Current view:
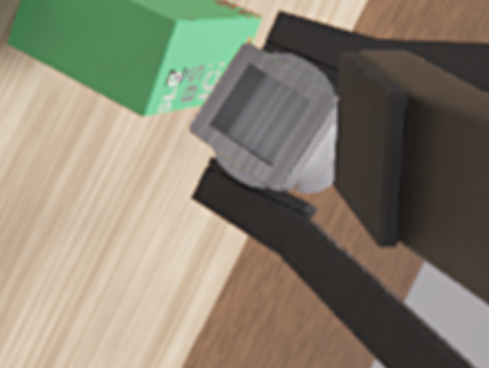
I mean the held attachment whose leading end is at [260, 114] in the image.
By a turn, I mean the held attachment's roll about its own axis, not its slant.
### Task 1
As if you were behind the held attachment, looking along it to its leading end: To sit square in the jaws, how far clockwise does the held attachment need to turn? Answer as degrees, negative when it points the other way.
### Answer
+9
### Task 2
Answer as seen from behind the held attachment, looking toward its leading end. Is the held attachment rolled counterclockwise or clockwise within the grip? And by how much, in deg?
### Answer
counterclockwise, 9°
